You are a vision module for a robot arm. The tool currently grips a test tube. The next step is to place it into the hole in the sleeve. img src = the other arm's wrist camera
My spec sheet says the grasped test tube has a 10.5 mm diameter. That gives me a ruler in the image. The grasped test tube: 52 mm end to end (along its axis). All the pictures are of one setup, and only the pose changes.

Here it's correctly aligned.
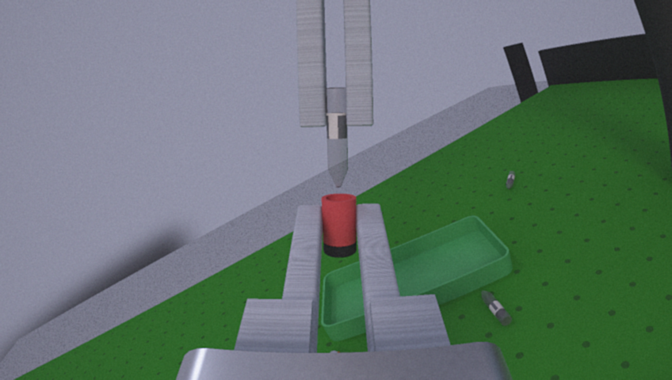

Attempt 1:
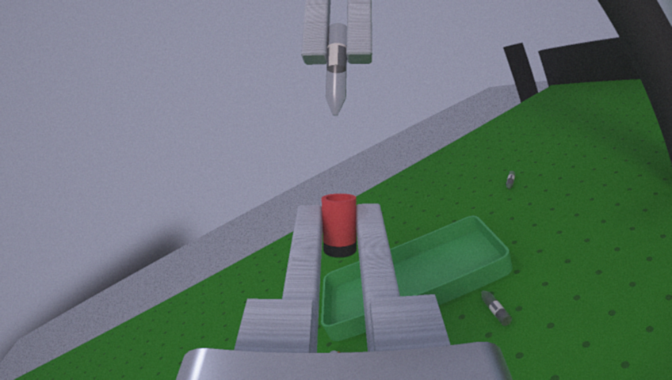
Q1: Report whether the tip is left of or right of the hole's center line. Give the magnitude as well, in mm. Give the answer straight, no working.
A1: left, 0.7 mm
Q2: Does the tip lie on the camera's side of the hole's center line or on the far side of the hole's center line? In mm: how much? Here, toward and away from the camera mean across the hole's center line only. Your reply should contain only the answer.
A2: camera's side, 2.4 mm
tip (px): [335, 115]
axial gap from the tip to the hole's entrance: 43.5 mm

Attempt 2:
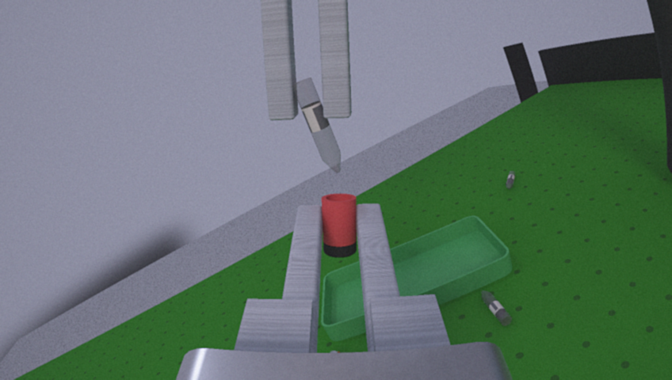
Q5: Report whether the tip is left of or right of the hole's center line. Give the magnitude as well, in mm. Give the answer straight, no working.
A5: left, 0.1 mm
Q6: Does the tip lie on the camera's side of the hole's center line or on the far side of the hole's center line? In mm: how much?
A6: far side, 3.6 mm
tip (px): [337, 171]
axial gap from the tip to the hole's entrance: 13.2 mm

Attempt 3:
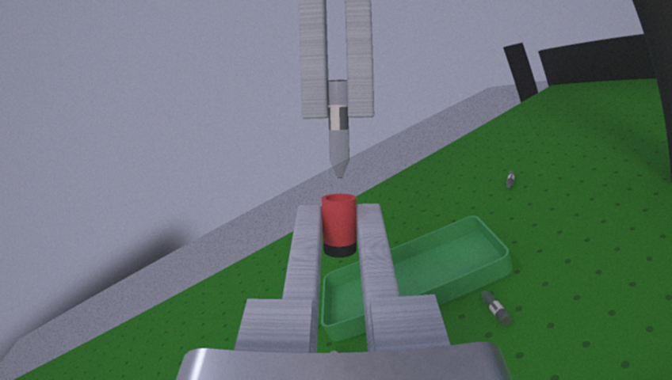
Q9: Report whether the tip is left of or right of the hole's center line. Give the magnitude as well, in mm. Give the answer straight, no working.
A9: right, 1.0 mm
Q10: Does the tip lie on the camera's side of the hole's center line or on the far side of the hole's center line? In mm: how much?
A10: far side, 4.0 mm
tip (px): [340, 177]
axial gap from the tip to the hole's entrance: 9.9 mm

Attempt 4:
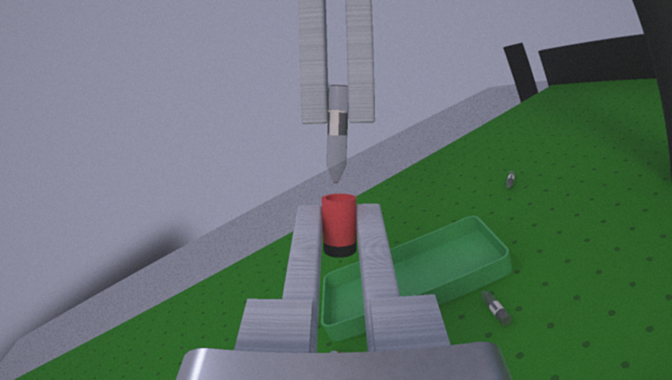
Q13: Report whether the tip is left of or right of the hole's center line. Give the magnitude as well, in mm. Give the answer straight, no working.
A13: left, 1.4 mm
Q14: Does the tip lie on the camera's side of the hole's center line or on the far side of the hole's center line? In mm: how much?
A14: far side, 3.4 mm
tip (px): [335, 182]
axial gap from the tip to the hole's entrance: 7.3 mm

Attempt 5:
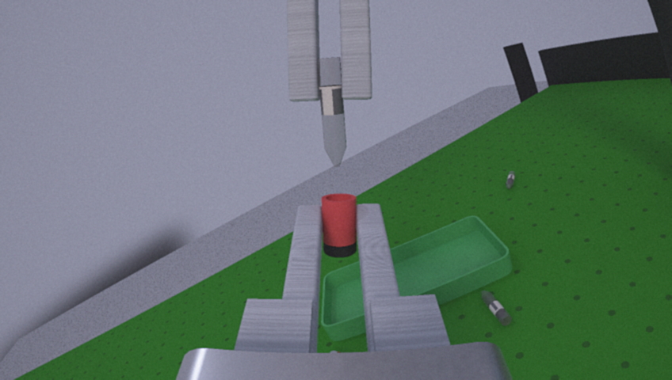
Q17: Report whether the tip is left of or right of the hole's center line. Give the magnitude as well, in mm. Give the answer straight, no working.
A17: left, 0.5 mm
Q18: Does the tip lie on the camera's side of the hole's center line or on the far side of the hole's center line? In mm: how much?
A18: camera's side, 13.6 mm
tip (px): [336, 166]
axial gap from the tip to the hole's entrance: 19.1 mm

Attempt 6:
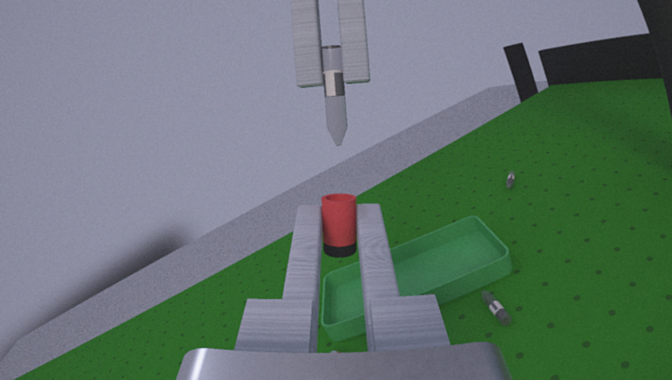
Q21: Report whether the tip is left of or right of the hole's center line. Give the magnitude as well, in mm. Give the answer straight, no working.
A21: right, 0.7 mm
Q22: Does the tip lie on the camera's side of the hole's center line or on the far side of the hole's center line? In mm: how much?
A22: far side, 1.4 mm
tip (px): [338, 145]
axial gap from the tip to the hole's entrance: 27.5 mm

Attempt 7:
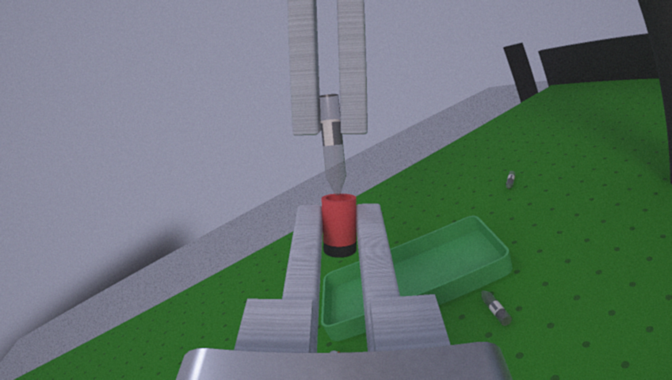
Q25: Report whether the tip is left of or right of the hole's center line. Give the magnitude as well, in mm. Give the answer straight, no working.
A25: left, 0.5 mm
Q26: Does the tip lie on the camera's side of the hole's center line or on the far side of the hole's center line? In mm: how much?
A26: camera's side, 3.5 mm
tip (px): [337, 194]
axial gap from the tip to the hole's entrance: 2.4 mm
